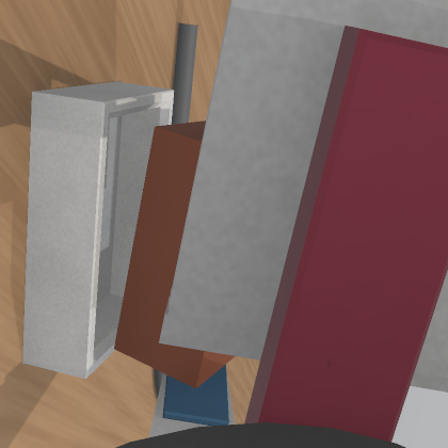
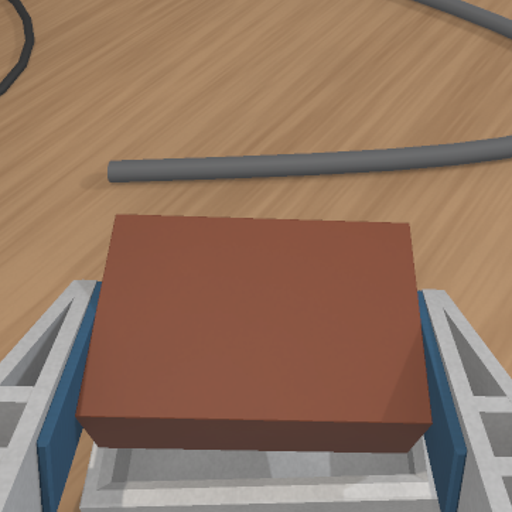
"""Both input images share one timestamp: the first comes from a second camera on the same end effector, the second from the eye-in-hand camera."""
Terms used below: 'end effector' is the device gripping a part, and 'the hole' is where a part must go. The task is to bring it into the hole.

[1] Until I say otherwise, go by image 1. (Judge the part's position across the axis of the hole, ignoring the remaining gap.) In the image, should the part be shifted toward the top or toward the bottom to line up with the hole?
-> Toward the bottom

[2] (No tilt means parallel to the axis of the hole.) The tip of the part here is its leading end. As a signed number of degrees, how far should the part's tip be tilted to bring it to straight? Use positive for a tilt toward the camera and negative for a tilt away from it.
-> +9°

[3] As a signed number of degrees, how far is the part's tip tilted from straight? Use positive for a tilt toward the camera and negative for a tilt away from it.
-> -9°

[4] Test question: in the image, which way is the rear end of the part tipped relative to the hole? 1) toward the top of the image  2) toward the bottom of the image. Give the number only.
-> 2
